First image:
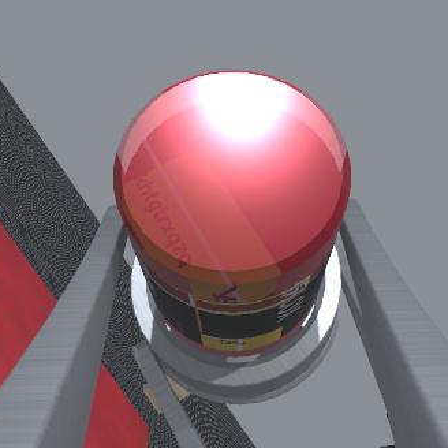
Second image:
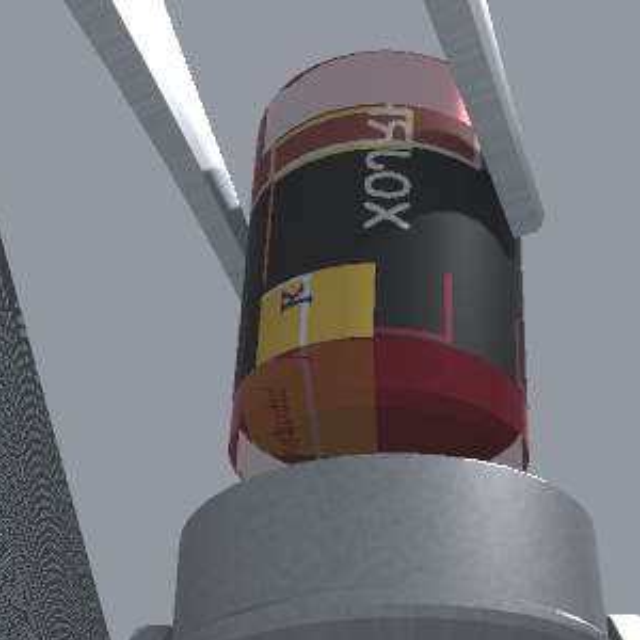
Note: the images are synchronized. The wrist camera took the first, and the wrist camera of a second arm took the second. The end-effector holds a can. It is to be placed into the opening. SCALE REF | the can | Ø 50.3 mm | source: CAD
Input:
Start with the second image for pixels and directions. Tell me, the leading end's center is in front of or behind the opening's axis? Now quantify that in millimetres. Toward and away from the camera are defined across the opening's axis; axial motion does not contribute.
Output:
In front, 3 mm

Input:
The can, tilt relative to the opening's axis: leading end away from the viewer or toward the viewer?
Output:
Away

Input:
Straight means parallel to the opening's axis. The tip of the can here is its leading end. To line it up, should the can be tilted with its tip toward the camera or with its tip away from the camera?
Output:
Tilt it 2.4° with its tip toward the camera.

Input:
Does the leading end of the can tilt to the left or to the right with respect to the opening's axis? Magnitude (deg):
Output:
Left, 2.4°

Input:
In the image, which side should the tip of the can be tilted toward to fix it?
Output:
Right
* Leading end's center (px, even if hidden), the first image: (234, 271)
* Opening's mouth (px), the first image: (235, 274)
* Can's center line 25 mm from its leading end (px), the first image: (234, 242)
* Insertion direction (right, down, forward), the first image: [0.05, 0.53, 0.85]
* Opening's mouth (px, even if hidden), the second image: (387, 553)
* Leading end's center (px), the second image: (378, 474)
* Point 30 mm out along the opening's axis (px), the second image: (384, 399)
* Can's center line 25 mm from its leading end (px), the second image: (381, 347)
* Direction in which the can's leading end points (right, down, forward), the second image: [-0.02, 0.91, -0.41]
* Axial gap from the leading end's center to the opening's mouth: 13 mm
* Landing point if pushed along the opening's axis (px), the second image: (379, 544)
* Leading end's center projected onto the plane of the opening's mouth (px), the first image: (237, 285)

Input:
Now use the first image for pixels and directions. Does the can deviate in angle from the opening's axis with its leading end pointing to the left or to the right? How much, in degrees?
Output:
Left, 3.0°
